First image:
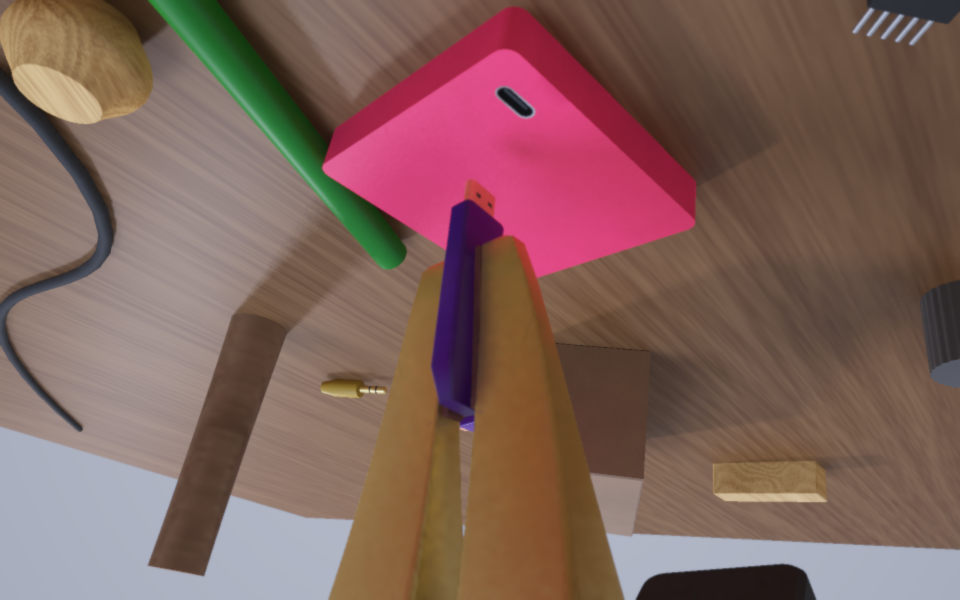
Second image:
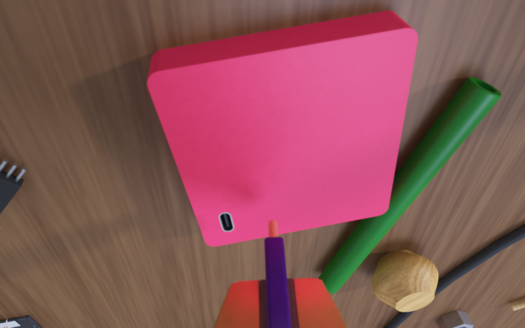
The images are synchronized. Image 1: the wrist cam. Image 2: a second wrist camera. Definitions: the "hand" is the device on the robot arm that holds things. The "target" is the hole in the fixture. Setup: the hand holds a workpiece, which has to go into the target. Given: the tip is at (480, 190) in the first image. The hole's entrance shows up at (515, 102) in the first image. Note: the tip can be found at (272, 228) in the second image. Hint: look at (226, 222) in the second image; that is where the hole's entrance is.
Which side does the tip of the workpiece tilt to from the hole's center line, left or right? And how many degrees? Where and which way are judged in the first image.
Left, 4°
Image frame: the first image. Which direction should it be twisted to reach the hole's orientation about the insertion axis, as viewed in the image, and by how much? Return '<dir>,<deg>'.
counterclockwise,5
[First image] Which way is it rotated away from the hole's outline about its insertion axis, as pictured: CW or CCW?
CW
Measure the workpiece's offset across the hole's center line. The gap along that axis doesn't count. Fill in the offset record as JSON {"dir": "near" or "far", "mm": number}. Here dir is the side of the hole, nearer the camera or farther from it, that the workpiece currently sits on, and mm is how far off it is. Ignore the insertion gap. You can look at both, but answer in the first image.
{"dir": "far", "mm": 15.1}
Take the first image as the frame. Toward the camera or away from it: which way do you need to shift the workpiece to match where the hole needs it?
Toward
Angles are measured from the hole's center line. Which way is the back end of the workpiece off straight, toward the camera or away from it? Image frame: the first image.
Toward the camera, by 5°.
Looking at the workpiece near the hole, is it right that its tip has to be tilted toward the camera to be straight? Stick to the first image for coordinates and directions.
Yes
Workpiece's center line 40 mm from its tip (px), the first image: (463, 363)
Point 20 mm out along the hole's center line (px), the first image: (500, 184)
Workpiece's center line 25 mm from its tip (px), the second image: (278, 312)
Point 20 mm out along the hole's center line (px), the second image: (231, 277)
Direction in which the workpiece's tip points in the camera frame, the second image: [-0.03, -0.67, 0.74]
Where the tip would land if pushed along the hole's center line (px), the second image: (266, 200)
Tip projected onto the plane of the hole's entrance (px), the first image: (489, 147)
